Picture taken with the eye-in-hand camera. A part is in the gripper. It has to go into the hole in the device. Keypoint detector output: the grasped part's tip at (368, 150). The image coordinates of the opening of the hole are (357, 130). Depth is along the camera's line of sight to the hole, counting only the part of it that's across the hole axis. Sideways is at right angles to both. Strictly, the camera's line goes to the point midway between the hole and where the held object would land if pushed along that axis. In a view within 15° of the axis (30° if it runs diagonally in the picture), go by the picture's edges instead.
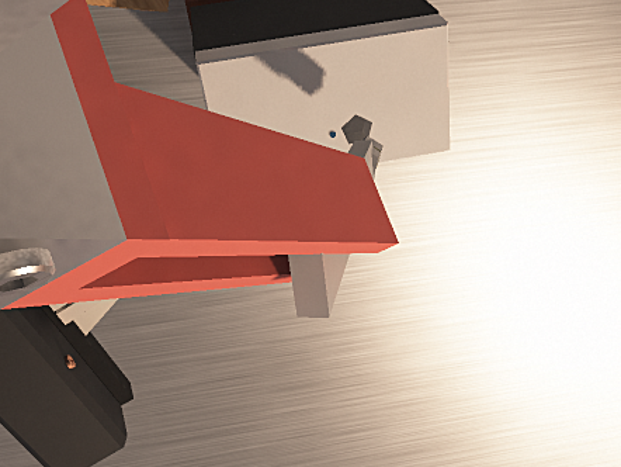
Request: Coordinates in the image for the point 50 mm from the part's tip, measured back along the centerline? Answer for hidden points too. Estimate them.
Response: (337, 221)
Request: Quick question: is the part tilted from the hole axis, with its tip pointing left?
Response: No
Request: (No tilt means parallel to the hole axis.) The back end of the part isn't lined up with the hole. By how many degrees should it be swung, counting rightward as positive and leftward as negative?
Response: +16.3°
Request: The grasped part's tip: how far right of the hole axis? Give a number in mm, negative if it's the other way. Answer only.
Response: 0.3
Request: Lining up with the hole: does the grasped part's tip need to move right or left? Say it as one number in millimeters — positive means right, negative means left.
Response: -0.3
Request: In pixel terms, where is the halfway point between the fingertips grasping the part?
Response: (343, 219)
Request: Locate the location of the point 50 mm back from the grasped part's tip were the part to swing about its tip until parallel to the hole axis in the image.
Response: (416, 239)
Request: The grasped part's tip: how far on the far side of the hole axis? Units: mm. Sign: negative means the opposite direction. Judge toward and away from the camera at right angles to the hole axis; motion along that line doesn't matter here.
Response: -0.4
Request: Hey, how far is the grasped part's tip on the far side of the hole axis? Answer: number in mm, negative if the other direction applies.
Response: -0.4
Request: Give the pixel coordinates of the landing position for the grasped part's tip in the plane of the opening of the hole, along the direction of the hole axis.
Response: (357, 128)
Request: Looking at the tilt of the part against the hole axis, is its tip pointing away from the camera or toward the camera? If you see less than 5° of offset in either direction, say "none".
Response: Away
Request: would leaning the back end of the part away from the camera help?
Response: yes
